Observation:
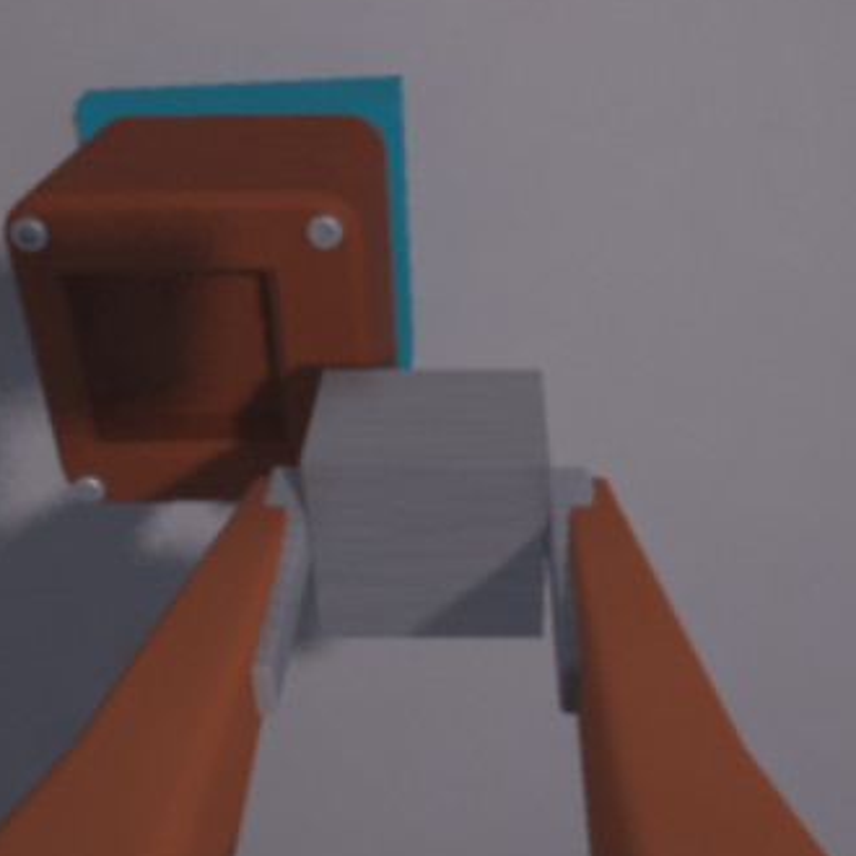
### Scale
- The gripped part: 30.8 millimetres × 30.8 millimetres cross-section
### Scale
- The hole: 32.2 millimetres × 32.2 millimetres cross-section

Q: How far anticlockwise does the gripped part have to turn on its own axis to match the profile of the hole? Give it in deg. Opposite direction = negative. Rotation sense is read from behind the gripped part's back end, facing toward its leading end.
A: 1

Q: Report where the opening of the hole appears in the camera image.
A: (175, 367)

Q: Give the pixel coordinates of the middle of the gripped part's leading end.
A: (434, 453)

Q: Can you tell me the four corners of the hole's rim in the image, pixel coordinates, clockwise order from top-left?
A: (54, 280), (264, 278), (285, 448), (93, 449)

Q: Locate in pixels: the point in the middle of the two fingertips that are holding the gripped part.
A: (431, 486)

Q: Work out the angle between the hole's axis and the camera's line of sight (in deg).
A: 37

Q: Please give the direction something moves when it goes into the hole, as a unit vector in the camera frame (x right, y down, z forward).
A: [0.00, -0.42, 0.91]

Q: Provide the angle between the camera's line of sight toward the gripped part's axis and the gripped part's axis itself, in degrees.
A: 40

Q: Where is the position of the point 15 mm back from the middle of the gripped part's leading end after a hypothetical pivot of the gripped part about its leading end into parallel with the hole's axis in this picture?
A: (430, 525)

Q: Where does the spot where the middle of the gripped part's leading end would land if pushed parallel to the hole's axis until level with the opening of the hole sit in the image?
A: (438, 398)
